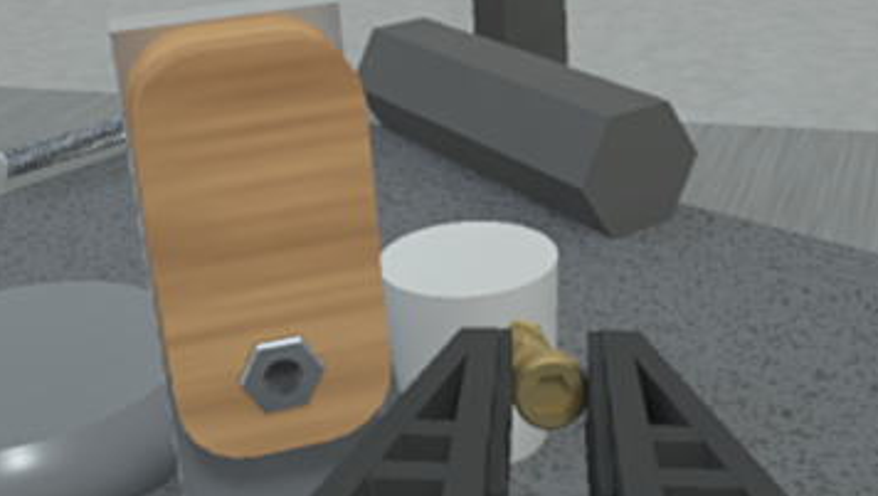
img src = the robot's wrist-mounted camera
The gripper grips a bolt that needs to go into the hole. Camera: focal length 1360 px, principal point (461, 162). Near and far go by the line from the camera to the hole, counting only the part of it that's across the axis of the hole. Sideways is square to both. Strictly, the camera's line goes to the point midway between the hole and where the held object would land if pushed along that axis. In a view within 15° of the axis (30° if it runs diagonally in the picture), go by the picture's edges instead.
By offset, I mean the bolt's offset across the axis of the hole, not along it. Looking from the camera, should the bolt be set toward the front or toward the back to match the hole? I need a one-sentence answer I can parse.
It should be set toward the back.

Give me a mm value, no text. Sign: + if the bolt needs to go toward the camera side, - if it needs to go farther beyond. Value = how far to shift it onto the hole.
-7

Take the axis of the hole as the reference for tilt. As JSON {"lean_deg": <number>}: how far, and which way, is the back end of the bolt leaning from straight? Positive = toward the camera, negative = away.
{"lean_deg": 14.8}

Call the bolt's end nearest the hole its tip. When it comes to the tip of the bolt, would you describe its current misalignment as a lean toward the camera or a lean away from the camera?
Away

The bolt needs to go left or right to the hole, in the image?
Left

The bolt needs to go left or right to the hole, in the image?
Left

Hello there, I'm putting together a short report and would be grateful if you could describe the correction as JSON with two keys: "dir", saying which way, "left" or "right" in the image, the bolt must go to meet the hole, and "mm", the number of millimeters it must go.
{"dir": "left", "mm": 28}

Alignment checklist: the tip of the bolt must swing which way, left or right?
left

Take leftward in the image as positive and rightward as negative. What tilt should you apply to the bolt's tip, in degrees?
5.5°

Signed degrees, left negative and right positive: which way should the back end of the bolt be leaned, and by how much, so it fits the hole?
+5.5°
